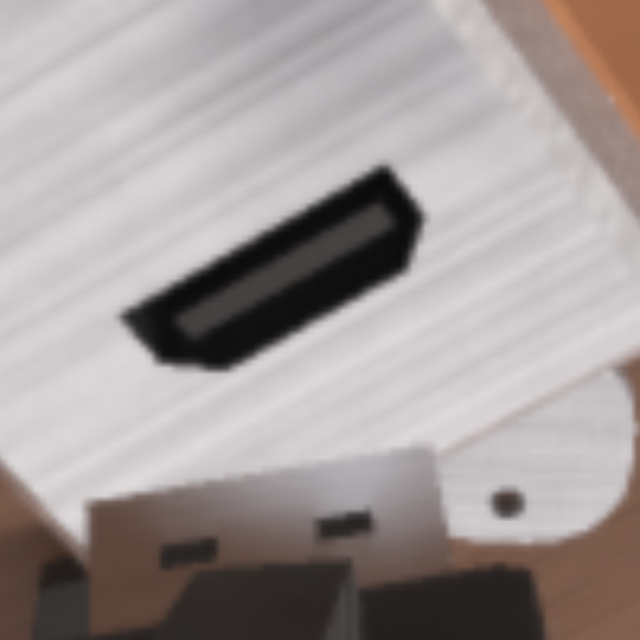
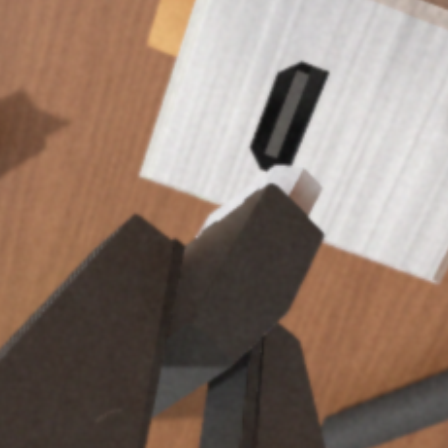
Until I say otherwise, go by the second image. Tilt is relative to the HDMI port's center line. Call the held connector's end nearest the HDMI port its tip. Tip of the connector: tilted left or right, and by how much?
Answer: Right by 8.2°
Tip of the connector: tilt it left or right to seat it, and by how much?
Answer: Left by 8.2°
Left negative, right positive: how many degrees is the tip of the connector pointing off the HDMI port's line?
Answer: 8.2°
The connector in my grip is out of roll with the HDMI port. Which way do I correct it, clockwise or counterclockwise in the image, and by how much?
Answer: Counterclockwise, by 25.6°.
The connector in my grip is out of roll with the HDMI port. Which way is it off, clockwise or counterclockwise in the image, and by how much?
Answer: Clockwise, by 25.6°.
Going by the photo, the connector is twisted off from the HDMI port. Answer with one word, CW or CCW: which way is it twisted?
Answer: CW
